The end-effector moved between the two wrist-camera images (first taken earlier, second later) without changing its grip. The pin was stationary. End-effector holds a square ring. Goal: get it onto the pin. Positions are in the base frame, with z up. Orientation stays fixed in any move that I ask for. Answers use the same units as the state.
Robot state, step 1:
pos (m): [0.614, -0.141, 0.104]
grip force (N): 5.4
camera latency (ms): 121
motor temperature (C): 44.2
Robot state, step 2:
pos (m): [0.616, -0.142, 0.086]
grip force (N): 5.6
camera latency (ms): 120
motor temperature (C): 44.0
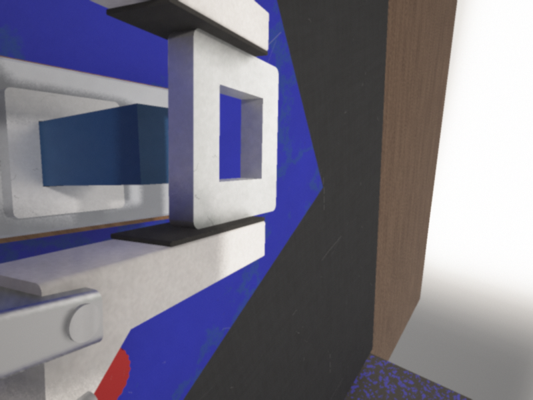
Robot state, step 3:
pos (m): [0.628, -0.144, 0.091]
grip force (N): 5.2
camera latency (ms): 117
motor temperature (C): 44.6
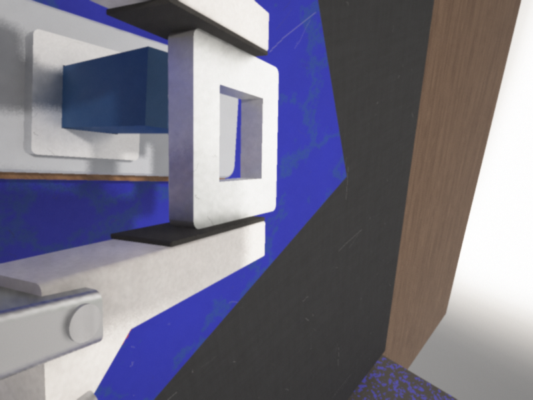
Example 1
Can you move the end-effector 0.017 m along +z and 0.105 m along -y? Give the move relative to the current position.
[0.000, -0.105, 0.017]
